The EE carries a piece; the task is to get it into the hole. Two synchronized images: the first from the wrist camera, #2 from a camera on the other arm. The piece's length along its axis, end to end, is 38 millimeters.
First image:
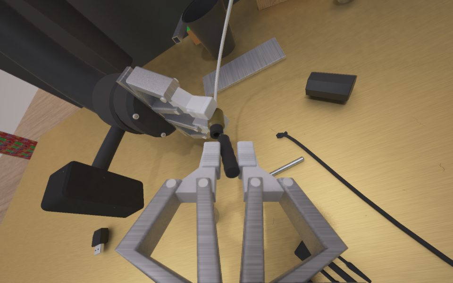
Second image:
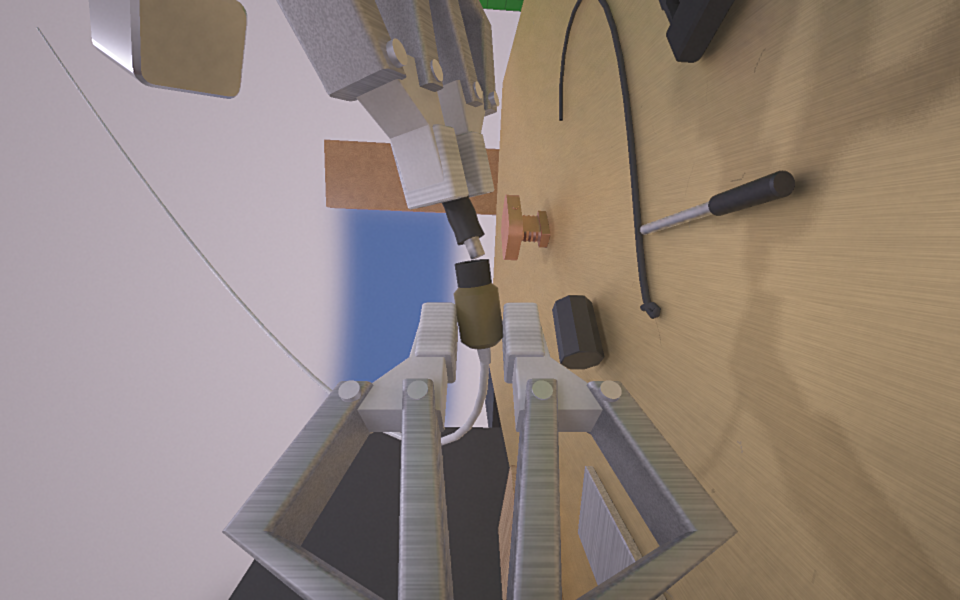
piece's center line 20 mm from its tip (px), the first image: [227, 152]
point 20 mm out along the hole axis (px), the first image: [218, 158]
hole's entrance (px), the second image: [471, 261]
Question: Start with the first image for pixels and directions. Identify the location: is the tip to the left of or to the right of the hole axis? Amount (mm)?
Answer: 3.9 mm right
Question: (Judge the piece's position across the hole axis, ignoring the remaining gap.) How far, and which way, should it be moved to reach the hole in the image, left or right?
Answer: 3.9 mm left
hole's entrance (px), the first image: [216, 134]
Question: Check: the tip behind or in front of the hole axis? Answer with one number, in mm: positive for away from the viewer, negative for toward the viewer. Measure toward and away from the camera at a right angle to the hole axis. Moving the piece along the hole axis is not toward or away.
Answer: 0.4
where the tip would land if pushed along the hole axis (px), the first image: [222, 134]
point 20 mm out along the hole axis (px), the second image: [461, 186]
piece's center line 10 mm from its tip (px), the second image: [465, 224]
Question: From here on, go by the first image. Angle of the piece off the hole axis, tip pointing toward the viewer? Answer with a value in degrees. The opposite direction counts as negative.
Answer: -17.9
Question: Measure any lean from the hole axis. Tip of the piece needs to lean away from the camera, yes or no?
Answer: No
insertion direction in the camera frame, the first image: [-0.09, -0.77, 0.63]
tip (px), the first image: [222, 135]
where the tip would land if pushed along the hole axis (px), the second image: [478, 259]
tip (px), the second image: [478, 256]
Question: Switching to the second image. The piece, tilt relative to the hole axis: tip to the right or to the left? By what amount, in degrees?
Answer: 14.0° right
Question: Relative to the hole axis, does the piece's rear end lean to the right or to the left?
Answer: left
